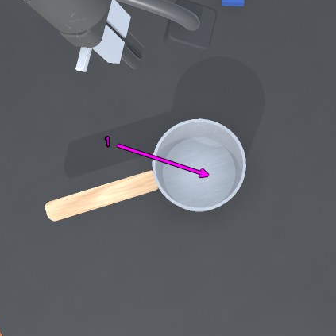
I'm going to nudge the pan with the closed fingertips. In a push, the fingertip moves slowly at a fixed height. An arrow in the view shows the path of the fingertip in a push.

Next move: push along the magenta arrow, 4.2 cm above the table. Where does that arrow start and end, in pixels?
From (118, 145) to (207, 175)

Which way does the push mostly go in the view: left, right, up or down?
right

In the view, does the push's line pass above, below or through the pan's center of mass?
Through it

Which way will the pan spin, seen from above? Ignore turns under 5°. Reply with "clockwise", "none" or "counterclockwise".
none
